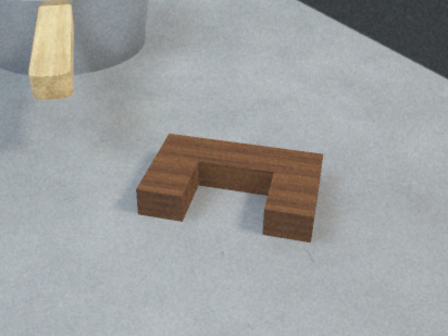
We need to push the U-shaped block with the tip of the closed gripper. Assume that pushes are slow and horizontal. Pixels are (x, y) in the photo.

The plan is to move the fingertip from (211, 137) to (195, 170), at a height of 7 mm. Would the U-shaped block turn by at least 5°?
Yes.
